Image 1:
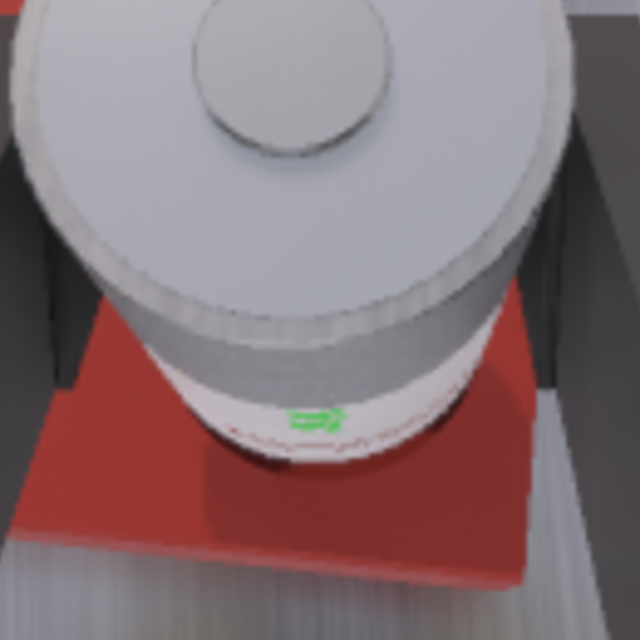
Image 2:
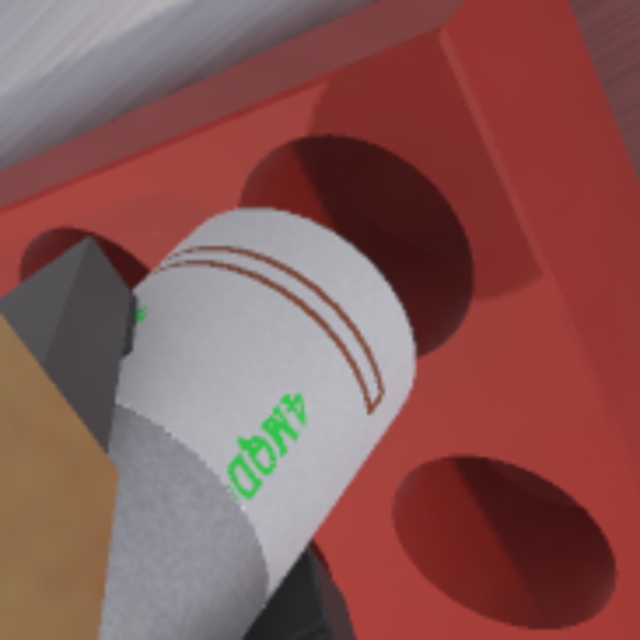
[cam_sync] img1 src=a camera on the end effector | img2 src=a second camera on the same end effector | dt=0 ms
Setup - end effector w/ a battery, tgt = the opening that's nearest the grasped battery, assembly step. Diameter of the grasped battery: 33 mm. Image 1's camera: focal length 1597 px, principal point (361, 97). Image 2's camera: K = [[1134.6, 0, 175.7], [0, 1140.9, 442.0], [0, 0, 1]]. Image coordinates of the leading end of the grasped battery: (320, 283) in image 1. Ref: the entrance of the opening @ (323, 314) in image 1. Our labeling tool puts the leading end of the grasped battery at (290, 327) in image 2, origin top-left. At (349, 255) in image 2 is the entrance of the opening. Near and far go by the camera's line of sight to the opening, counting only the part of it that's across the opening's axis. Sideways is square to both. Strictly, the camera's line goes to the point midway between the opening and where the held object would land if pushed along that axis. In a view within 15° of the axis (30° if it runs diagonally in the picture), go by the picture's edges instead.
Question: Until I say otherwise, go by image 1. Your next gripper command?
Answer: It's lined up and straight, so guide it straight in.
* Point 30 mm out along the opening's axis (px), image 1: (316, 248)
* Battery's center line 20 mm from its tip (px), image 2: (205, 427)
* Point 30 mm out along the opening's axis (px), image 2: (235, 390)
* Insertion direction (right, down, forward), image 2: [0.53, -0.61, 0.58]
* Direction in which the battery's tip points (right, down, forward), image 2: [0.53, -0.61, 0.58]
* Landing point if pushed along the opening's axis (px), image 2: (352, 254)
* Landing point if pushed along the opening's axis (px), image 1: (324, 318)
